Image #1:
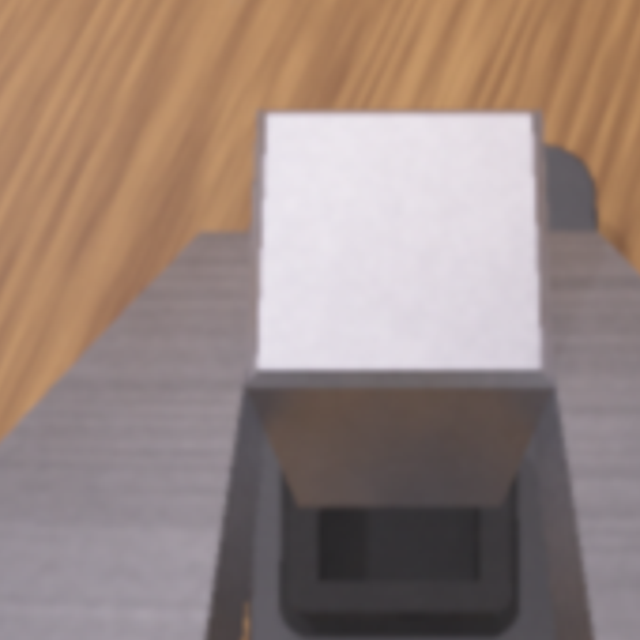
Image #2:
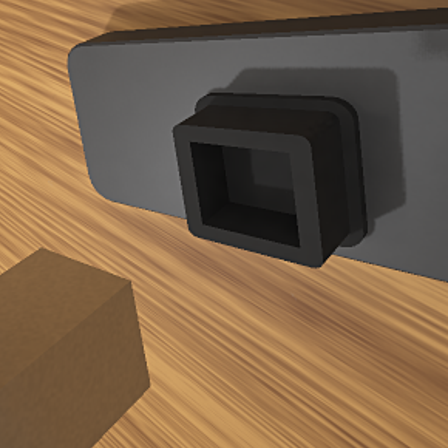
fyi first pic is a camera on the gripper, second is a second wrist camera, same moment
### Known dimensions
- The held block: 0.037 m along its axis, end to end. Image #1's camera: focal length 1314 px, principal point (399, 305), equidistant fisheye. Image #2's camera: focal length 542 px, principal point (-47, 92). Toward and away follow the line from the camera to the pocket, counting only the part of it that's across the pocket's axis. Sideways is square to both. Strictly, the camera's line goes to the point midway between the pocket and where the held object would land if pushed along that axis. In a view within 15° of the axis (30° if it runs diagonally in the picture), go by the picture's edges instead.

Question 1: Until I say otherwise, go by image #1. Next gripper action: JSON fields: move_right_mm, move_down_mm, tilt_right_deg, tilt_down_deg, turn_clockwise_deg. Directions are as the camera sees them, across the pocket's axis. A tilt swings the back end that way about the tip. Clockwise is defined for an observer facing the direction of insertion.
{"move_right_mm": 0.0, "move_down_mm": 0.5, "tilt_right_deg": 0, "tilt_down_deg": 0, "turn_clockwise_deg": 0}
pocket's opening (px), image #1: (399, 502)
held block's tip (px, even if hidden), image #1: (399, 409)
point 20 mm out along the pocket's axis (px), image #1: (399, 466)
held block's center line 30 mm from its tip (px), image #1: (399, 284)
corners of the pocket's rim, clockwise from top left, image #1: (320, 424), (478, 424), (480, 581), (318, 581)
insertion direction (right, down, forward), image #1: [0.00, 0.31, 0.95]
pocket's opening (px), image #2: (241, 192)
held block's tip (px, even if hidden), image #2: (96, 309)
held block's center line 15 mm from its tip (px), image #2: (19, 372)
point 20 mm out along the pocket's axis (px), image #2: (180, 243)
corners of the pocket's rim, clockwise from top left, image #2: (189, 141), (289, 153), (300, 248), (202, 224)
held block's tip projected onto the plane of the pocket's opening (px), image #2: (238, 191)
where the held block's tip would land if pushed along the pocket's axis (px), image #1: (399, 497)
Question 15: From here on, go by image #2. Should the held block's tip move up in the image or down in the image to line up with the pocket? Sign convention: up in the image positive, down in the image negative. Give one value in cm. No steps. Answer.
0.0
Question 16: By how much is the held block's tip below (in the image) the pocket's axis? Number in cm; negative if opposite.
0.0
